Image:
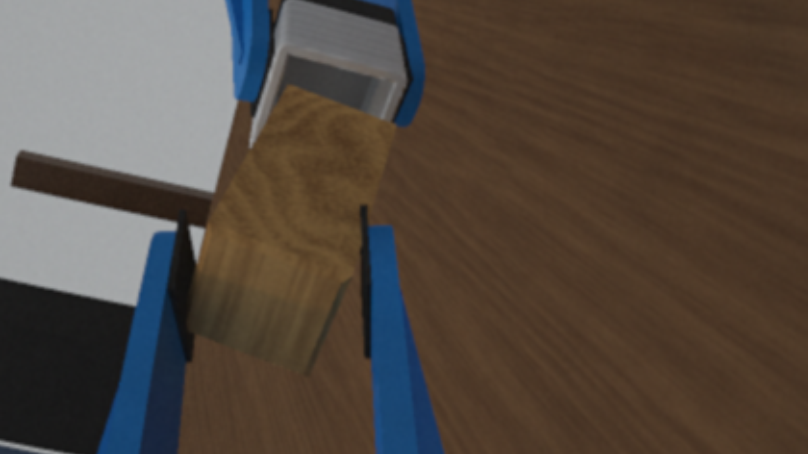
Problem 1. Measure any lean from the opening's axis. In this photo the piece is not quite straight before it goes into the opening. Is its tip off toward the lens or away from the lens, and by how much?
Away from the lens, 3°
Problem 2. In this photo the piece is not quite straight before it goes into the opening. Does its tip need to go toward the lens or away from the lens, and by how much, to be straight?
Toward the lens, 3°
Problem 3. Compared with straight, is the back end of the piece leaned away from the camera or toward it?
Toward the camera
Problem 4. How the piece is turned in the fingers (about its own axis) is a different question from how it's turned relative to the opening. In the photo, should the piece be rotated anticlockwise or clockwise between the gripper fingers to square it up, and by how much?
It should be rotated 19° anticlockwise between the fingers.
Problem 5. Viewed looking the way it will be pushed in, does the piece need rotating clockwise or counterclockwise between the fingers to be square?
counterclockwise
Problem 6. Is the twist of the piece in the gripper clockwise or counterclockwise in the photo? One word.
clockwise
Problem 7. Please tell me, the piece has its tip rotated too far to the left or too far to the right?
Too far to the right.
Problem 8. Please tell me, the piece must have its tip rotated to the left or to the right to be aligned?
To the left.
